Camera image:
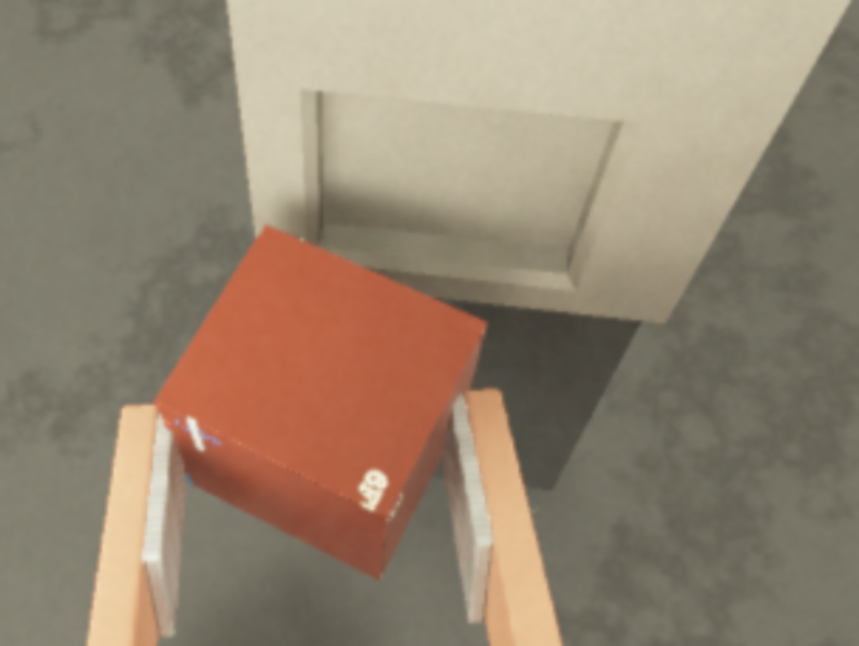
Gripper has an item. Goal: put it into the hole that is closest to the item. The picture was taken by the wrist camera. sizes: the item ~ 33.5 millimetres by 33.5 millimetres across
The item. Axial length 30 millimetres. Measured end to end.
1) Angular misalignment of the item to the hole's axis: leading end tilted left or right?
Right
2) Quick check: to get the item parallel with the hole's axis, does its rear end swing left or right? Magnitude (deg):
Right, 20°
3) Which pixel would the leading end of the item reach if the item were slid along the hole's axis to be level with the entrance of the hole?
[381, 250]
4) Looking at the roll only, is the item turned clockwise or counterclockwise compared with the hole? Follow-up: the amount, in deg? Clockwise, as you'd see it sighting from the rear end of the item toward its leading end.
0°
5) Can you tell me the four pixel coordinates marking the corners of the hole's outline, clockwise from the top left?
[314, 99], [624, 130], [566, 284], [318, 256]
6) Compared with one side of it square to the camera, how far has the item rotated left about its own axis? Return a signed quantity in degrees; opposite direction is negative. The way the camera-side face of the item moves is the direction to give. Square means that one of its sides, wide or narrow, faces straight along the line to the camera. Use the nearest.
+11
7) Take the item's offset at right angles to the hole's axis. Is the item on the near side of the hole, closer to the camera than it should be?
No
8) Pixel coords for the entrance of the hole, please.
[452, 201]
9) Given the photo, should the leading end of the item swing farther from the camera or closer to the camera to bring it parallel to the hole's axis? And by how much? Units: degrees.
Farther, 1°
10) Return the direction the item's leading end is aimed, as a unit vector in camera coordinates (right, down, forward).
[0.47, -0.81, 0.36]
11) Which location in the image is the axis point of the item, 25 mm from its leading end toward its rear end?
[291, 467]
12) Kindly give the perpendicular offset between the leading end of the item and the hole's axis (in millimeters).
18.2 mm
